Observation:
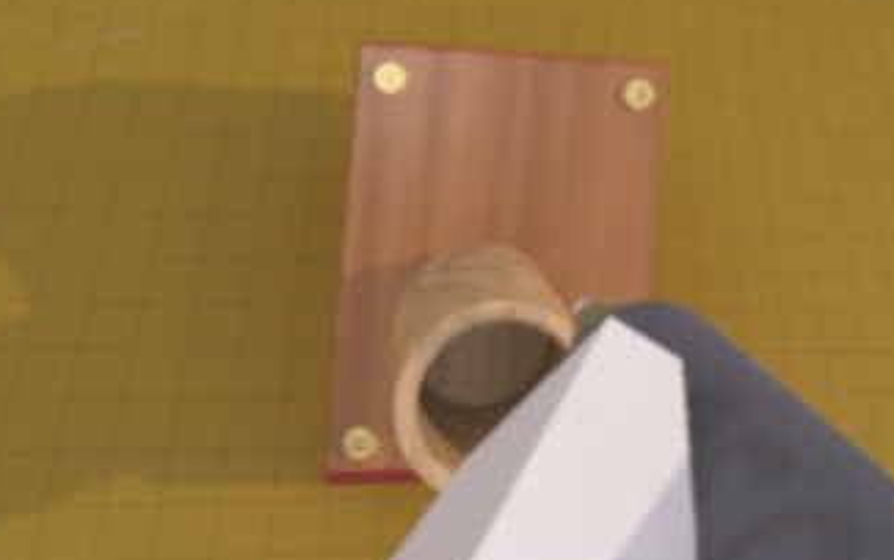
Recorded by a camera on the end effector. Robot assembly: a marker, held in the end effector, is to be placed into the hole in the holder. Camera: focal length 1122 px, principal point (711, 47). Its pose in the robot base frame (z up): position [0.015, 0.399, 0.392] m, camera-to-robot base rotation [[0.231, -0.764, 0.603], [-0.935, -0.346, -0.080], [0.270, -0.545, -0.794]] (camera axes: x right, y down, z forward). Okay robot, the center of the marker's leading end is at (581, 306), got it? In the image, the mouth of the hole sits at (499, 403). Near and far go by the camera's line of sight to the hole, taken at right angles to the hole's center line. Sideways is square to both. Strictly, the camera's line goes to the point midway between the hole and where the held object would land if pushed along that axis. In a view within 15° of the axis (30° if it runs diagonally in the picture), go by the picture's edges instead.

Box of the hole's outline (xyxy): [415, 323, 580, 484]
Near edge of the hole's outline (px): (466, 331)
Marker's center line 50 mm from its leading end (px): (668, 421)
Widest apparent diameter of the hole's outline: 171 px
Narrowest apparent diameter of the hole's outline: 155 px
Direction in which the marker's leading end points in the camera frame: [-0.27, 0.01, 0.96]
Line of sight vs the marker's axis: 15°
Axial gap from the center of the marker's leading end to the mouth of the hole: 5.9 mm
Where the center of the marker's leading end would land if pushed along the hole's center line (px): (574, 296)
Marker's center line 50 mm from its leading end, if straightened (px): (670, 434)
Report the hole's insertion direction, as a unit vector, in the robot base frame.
[0.52, 0.18, -0.83]
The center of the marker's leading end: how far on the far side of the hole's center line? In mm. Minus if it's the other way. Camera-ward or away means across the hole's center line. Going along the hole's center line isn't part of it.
-8.7
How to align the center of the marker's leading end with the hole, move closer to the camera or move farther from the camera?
Farther
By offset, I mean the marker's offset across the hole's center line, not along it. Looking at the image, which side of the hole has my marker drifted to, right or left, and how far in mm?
Right, 15.1 mm
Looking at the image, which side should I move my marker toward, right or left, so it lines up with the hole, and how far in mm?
Left, 15.1 mm
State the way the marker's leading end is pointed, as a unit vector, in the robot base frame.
[0.51, 0.17, -0.84]
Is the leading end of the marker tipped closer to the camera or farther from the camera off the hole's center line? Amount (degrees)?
Farther, 1°
